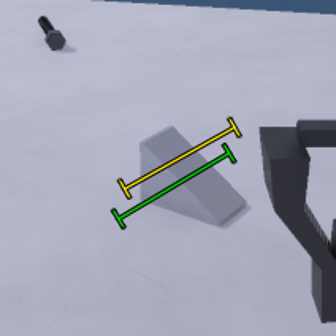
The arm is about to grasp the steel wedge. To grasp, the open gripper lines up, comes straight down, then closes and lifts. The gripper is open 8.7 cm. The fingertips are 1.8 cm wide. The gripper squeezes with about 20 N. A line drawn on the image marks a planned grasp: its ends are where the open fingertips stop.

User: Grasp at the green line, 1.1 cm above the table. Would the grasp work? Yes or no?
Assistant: Yes
